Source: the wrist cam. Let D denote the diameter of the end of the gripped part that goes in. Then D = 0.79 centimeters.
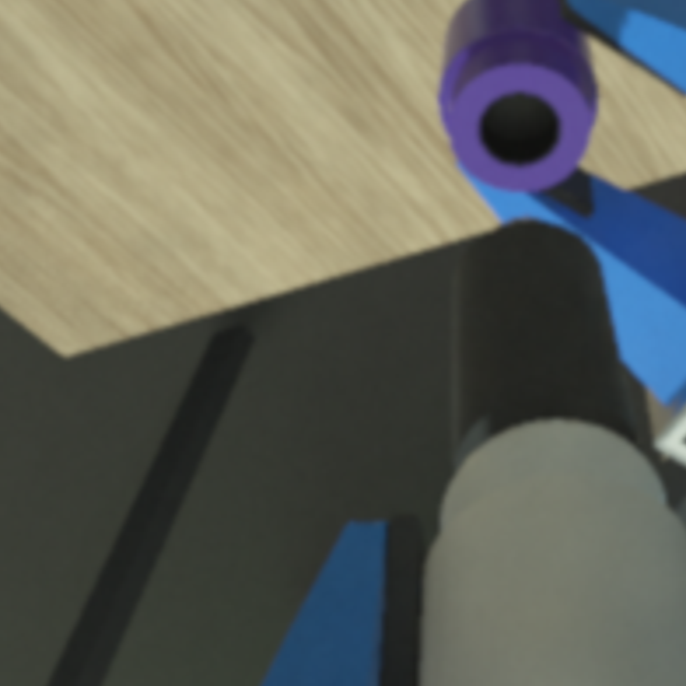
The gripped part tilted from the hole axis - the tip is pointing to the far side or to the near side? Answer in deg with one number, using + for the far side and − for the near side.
1
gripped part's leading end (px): (525,250)
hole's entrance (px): (519,129)
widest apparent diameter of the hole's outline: 79 px
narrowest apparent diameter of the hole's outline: 70 px
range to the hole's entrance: 14.1 cm
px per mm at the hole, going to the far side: 7.9
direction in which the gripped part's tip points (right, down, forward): [-0.06, -0.40, 0.91]
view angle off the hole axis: 27 degrees
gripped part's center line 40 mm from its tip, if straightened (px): (536,576)
